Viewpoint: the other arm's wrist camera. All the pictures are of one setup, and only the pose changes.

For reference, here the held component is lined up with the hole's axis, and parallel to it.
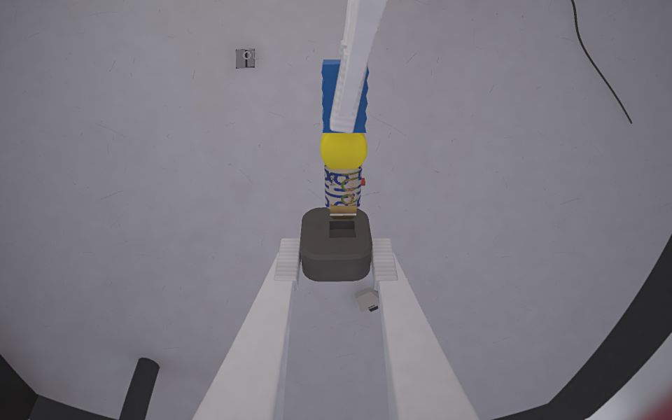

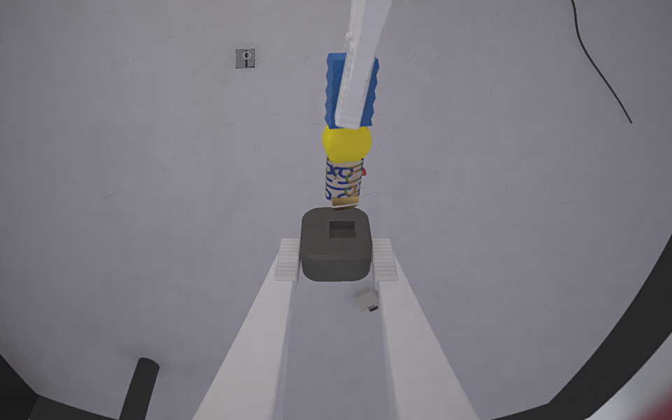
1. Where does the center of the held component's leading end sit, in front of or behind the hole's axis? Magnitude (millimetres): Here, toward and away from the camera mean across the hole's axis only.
behind, 2.9 mm
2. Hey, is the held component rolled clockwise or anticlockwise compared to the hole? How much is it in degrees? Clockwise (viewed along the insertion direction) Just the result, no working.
anticlockwise, 13°
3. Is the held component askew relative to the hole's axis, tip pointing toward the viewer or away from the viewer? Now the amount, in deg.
away, 6°
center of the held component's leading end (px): (341, 203)

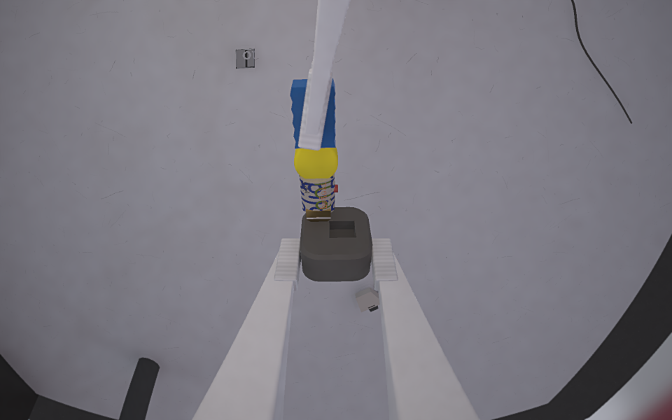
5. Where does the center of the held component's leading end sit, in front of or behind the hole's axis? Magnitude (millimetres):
behind, 8.2 mm
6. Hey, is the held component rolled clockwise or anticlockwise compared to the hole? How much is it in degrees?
0°
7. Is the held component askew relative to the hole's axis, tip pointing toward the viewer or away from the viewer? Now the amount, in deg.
away, 6°
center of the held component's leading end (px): (319, 215)

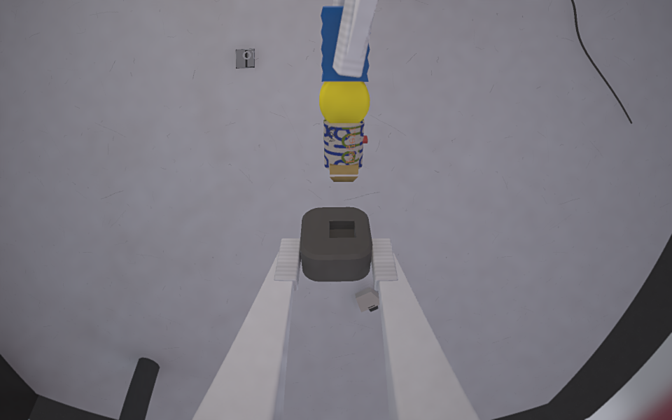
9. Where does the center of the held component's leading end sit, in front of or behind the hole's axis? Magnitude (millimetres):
behind, 0.1 mm
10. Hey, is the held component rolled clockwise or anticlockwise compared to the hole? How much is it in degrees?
0°
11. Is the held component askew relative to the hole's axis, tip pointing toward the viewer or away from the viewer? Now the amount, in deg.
0°
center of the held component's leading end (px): (343, 176)

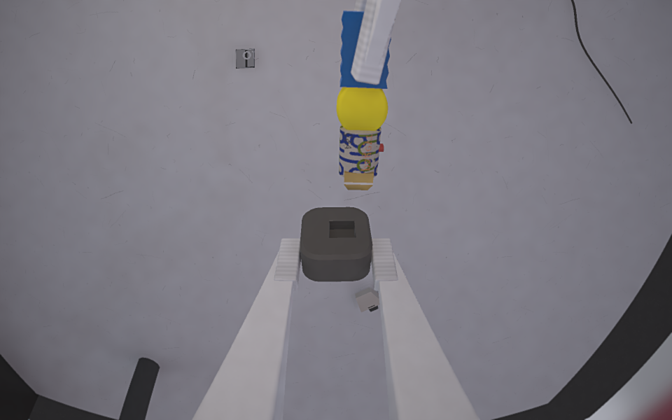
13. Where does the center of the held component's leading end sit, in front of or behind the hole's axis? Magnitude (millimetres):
in front, 3.3 mm
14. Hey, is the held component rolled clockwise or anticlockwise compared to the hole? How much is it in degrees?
clockwise, 2°
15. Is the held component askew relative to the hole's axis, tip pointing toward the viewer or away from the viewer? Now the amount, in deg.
toward, 2°
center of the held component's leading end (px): (357, 184)

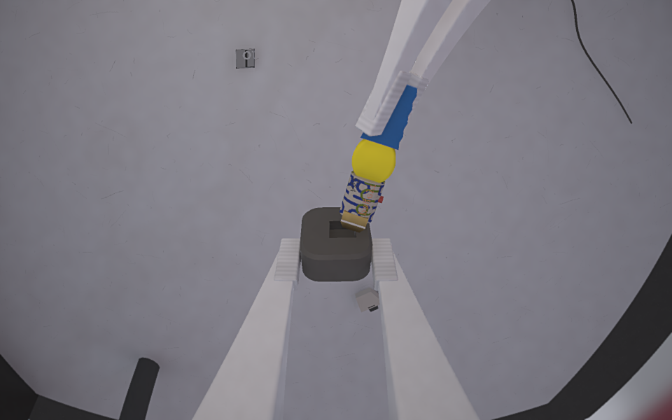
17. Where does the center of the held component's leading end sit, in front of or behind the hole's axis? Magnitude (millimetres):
in front, 0.2 mm
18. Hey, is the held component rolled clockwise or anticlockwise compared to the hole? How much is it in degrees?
clockwise, 13°
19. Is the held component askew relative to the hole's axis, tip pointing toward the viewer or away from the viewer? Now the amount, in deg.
toward, 11°
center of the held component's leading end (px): (352, 226)

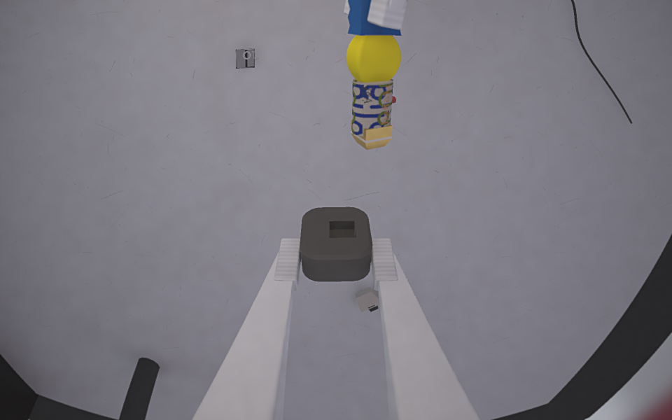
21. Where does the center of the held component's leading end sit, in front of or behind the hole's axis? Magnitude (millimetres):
in front, 1.9 mm
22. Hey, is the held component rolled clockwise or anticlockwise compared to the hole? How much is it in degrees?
anticlockwise, 25°
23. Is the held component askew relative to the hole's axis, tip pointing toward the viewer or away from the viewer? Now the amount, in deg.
toward, 3°
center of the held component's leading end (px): (370, 144)

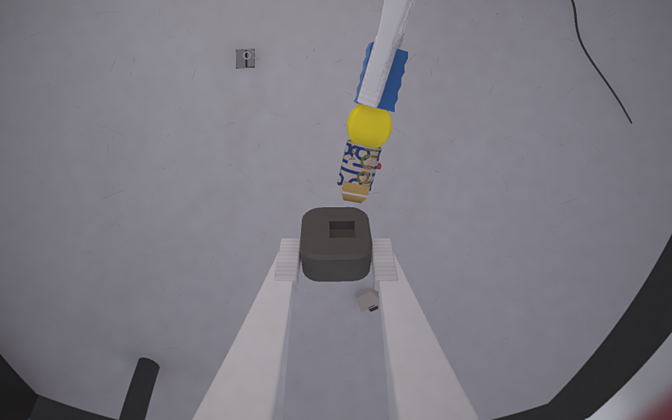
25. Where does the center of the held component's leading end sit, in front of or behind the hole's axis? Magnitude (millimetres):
behind, 3.3 mm
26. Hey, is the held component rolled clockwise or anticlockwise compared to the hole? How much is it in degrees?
anticlockwise, 2°
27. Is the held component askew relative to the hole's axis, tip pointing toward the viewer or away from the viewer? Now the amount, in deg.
toward, 17°
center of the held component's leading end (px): (351, 198)
